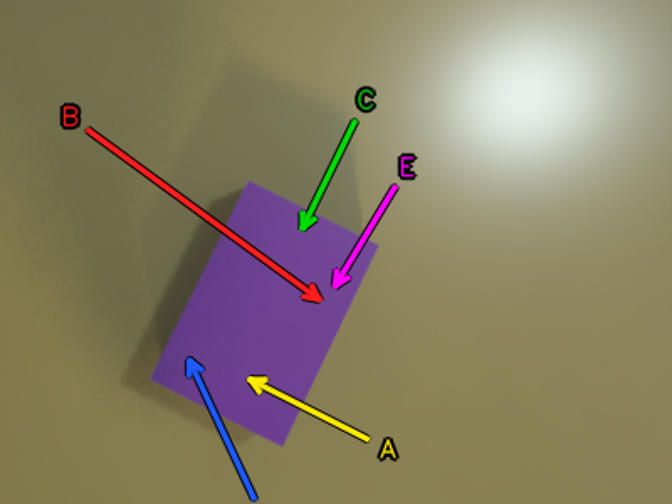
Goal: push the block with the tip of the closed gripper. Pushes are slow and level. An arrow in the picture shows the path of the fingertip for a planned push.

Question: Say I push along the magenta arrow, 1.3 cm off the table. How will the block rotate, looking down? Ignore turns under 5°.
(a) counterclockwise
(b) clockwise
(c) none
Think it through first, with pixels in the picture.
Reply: The push goes from (394, 187) to (335, 285).
In the picture, it goes mostly down.
The center of mass is at (264, 306).
The push's line passes right of the center of mass.
Pushing down, right of the center of mass, turns it clockwise.
Answer: b
